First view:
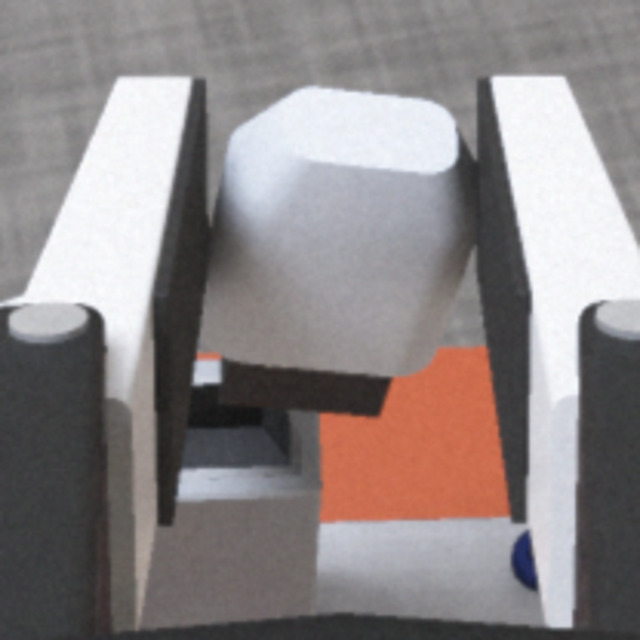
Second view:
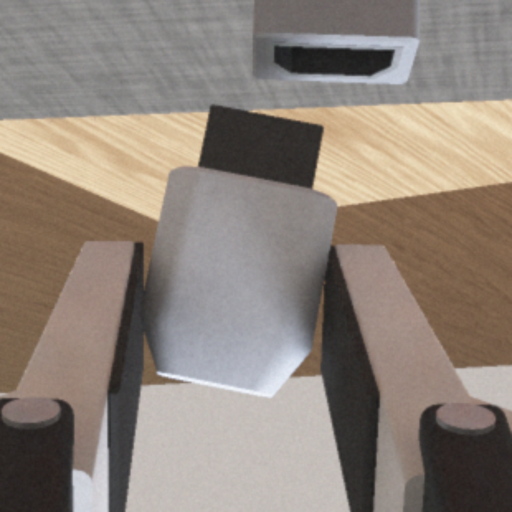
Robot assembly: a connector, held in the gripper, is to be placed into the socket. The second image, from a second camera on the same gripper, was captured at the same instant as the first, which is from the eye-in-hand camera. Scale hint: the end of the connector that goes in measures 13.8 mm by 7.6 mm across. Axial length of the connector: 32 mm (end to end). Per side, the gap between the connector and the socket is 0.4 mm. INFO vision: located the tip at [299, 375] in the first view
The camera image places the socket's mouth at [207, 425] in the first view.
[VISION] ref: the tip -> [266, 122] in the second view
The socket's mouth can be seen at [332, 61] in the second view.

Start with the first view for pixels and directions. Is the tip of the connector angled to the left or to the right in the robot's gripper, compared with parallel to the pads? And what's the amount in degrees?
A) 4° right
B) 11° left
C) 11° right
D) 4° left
B
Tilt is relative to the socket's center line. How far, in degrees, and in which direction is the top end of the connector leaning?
8° to the right
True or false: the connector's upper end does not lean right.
false
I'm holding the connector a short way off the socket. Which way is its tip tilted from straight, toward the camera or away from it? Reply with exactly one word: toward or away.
toward
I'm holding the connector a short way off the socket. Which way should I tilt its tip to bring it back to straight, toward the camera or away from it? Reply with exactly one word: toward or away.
away
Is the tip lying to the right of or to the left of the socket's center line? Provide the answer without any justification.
right
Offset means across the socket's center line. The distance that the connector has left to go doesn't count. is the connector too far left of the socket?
no
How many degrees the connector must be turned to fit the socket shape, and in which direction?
2° counterclockwise
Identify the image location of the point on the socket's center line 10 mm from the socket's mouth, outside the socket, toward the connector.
[207, 368]
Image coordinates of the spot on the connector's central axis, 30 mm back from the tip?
[365, 148]
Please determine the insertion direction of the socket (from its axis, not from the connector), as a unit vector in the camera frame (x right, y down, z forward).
[-0.05, 0.69, 0.73]
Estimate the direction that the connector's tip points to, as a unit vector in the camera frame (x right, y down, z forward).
[-0.19, 0.74, 0.64]
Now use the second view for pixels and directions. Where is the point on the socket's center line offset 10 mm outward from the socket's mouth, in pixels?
[330, 136]
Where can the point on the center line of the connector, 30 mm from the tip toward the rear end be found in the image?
[218, 365]
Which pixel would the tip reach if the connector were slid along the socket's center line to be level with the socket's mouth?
[268, 59]
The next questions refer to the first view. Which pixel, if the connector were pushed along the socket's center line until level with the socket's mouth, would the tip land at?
[296, 423]
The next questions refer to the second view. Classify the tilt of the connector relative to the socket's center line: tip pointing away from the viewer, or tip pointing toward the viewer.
toward
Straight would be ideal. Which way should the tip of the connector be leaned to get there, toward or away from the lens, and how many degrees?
Away from the lens, 5°
